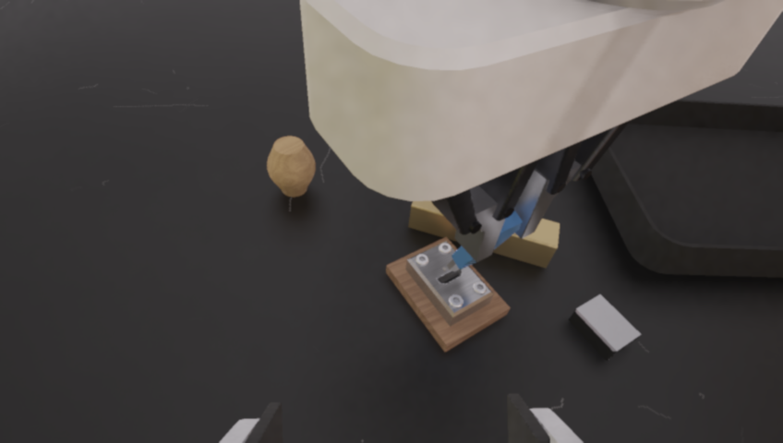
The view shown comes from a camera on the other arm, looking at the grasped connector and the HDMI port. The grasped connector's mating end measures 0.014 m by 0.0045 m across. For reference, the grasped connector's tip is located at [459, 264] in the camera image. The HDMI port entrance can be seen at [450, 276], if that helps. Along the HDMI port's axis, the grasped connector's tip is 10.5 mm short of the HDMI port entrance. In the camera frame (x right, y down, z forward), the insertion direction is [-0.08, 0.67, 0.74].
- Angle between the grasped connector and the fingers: 19 degrees
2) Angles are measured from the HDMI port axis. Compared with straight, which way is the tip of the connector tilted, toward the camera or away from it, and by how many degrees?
Away from the camera, 8°
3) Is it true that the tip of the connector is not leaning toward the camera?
Yes
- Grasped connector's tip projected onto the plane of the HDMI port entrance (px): [455, 276]
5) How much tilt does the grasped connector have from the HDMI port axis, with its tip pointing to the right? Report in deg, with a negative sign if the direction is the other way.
-17
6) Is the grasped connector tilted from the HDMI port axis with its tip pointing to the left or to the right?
Left
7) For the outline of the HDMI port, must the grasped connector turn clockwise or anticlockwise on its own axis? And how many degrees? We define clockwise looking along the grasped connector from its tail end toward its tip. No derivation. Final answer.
0 degrees
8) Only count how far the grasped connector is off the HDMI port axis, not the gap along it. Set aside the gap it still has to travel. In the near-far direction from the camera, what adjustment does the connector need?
Move it nearer the camera.
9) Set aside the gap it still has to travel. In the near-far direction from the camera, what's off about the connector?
It's too far from the camera.
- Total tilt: 19 degrees
